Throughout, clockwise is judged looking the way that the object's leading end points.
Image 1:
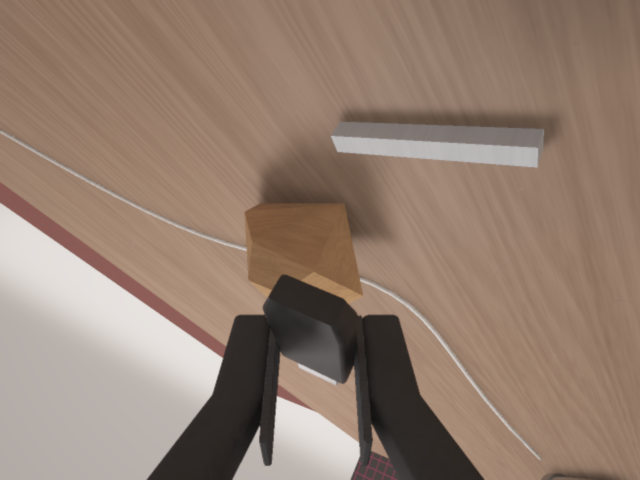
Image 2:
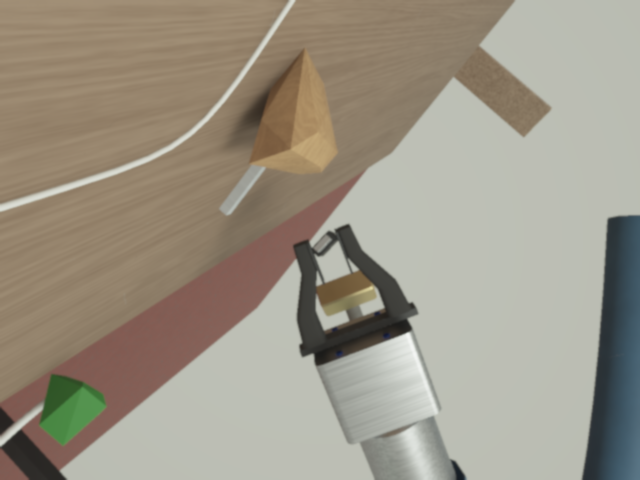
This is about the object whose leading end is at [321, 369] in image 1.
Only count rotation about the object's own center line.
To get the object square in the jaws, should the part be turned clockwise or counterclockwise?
Counterclockwise
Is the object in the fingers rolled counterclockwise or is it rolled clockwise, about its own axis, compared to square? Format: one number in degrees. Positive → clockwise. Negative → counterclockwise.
26.0
